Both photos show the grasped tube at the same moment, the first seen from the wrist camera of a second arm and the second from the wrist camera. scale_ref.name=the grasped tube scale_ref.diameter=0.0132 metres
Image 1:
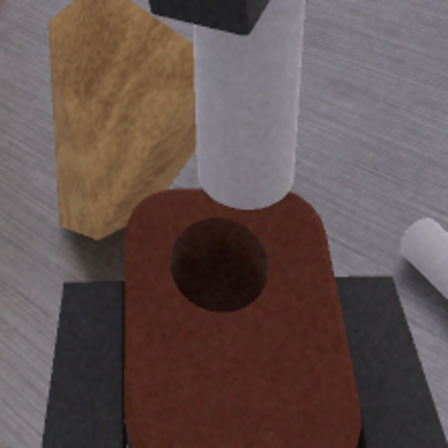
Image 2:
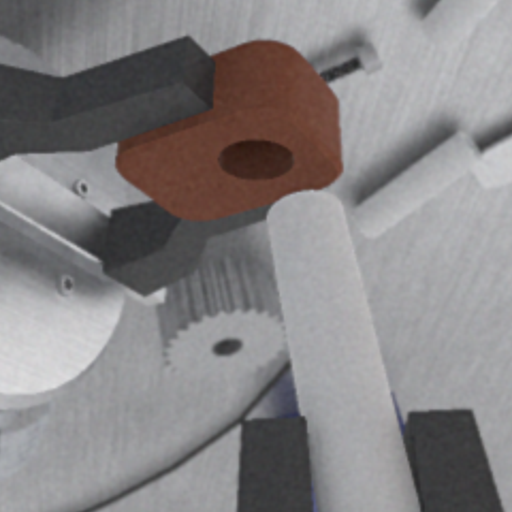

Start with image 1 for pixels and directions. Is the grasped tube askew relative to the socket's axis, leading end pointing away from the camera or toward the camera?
Toward
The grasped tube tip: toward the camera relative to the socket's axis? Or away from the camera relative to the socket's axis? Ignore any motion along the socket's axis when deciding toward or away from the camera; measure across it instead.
Away
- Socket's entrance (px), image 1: [219, 263]
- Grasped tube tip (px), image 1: [245, 171]
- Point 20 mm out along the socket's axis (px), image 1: [227, 187]
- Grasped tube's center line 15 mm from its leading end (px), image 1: [246, 88]
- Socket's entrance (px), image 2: [256, 160]
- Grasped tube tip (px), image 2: [304, 214]
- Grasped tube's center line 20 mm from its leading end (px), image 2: [327, 319]
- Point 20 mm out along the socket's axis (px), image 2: [254, 263]
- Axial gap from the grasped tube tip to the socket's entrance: 11.2 mm
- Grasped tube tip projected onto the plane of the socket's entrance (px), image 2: [303, 158]
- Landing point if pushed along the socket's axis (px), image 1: [239, 213]
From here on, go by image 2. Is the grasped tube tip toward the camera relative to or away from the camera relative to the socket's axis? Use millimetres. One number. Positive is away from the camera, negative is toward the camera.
-0.6
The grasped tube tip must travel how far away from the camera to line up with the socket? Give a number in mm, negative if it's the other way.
0.6
